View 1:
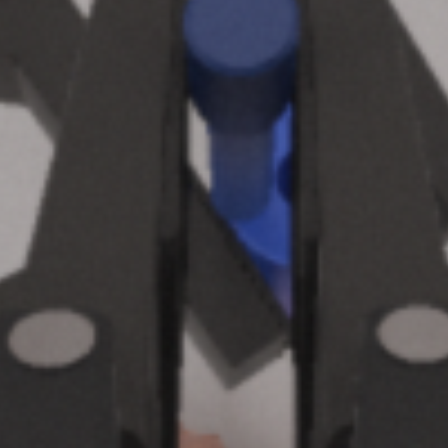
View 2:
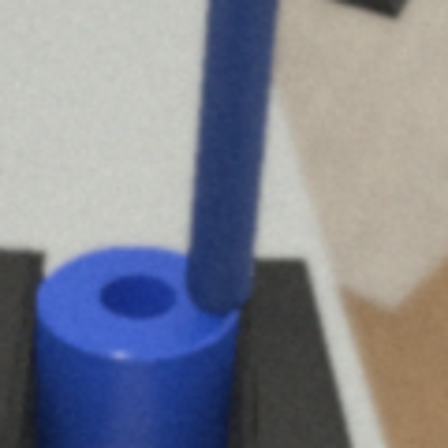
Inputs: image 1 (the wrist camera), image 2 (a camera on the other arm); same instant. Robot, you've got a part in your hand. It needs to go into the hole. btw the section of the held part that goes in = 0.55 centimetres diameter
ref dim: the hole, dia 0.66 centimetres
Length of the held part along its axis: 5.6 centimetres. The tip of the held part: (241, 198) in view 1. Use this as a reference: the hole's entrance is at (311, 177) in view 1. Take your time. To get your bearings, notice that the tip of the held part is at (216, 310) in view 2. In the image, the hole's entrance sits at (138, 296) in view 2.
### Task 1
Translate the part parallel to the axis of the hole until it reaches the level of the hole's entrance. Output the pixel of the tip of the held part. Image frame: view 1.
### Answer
(241, 198)

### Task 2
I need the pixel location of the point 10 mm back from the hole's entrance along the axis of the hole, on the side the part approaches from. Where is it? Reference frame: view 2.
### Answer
(142, 193)

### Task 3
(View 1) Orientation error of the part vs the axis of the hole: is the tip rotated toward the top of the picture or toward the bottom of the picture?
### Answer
up

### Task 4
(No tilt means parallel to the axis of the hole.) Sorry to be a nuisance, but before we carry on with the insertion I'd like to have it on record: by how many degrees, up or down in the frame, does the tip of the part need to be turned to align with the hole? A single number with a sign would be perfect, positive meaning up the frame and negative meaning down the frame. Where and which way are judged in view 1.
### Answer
-2°

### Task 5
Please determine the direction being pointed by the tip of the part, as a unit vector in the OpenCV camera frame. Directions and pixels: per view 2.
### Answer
[-0.10, 0.89, 0.44]

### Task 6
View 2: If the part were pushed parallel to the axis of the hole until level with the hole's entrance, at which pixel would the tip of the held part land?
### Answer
(215, 311)

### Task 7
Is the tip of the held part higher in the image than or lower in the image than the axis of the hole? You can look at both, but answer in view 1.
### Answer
lower

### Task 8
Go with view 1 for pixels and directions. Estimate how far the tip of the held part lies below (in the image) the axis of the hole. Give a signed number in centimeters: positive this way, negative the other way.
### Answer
0.22

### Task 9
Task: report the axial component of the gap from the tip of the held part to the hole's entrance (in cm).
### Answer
0.02

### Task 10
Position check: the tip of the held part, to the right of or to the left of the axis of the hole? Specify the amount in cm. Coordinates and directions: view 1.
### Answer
0.64 cm left

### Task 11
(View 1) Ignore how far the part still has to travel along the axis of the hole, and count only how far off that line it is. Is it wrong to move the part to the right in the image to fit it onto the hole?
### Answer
No

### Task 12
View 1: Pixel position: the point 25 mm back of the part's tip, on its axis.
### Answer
(241, 132)
